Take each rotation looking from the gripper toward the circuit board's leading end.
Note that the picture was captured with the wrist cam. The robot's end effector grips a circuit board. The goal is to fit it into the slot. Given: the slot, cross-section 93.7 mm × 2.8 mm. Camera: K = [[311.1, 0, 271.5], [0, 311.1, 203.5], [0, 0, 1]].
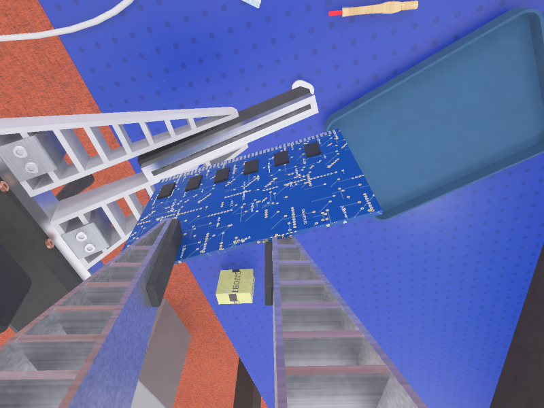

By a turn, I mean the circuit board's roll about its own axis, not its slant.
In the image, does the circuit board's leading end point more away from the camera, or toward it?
Away
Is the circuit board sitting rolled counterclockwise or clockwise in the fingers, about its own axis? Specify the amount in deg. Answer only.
Counterclockwise, 17°
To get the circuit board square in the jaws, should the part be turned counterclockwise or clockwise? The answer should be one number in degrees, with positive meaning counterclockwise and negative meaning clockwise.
-17
